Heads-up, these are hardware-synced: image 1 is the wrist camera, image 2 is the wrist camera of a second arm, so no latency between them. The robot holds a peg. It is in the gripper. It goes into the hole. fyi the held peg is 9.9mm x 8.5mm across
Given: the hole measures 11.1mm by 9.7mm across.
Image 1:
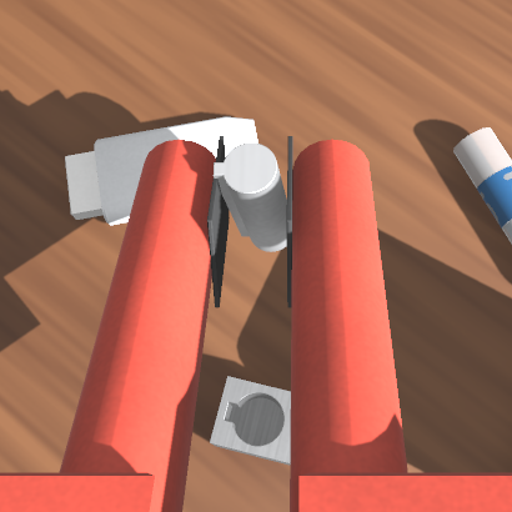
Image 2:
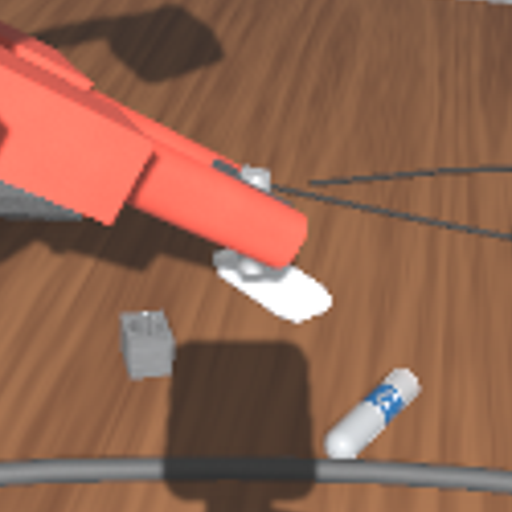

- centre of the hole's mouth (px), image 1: (258, 418)
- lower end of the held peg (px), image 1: (271, 230)
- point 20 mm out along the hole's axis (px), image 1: (252, 408)
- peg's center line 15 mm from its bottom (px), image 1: (261, 201)
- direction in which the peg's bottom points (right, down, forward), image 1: [0.09, 0.35, 0.93]
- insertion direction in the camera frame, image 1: [0.00, 0.34, 0.94]
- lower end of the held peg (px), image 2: (252, 268)
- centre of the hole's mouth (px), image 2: (146, 326)
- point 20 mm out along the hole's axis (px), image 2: (146, 266)
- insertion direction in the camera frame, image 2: [-0.08, 0.76, 0.65]
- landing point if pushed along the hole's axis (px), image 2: (249, 306)
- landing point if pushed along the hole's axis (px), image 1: (273, 251)

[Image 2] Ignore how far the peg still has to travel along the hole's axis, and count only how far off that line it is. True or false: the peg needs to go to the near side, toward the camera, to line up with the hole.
True

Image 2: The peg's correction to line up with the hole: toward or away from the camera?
Toward

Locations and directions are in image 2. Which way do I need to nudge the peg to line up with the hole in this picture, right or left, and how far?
Left, 30.6 mm

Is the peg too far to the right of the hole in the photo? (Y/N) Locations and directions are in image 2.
Y

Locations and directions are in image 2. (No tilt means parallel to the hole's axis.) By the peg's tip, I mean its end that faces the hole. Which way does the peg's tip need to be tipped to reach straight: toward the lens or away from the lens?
Away from the lens, by 5°.

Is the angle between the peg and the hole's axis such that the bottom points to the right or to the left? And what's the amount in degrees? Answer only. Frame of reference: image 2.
right, 1°

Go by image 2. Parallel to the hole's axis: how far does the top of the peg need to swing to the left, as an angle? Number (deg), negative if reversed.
-1

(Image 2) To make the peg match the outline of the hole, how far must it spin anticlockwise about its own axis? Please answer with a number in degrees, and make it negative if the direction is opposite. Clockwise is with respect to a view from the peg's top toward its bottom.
-14

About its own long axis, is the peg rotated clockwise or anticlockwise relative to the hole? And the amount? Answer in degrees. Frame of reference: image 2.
anticlockwise, 14°
